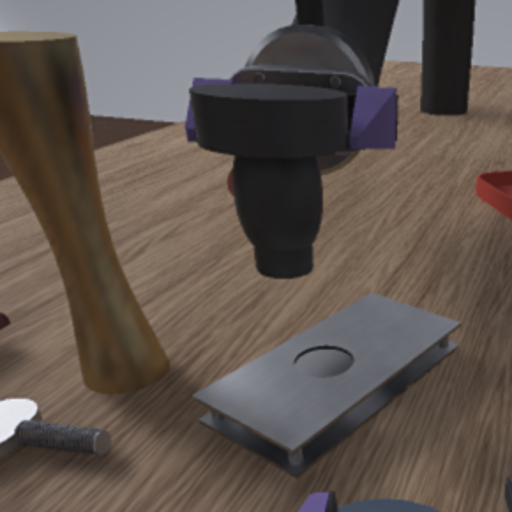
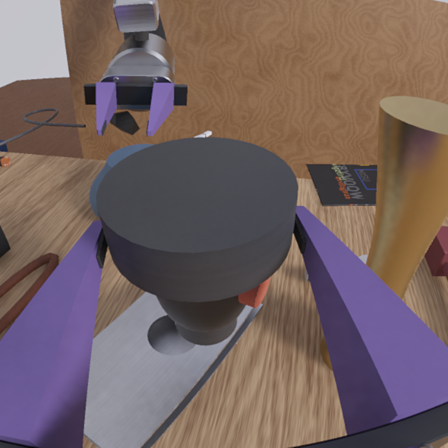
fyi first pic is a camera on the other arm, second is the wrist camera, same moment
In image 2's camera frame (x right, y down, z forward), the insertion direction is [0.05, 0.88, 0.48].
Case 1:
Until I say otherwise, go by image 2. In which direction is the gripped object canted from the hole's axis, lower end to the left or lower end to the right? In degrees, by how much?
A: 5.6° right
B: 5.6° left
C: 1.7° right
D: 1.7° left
C

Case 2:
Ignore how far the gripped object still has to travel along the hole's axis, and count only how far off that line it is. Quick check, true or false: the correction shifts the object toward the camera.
False

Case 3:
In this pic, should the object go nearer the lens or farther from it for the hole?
Farther

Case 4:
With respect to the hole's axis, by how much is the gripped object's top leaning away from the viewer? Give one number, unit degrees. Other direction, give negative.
-3.1

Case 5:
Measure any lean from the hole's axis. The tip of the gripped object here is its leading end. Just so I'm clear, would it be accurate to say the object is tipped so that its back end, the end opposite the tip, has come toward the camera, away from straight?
Yes
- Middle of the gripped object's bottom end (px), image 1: (285, 269)
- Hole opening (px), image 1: (324, 360)
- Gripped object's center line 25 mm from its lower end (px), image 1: (279, 205)
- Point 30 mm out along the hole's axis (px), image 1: (318, 295)
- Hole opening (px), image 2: (173, 333)
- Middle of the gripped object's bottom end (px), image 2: (206, 320)
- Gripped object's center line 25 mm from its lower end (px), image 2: (203, 278)
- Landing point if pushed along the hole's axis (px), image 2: (207, 364)
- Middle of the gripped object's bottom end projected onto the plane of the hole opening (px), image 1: (293, 338)

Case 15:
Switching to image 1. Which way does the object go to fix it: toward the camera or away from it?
Toward the camera, 20.5 mm.

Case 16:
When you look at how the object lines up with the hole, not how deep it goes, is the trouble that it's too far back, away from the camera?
Yes
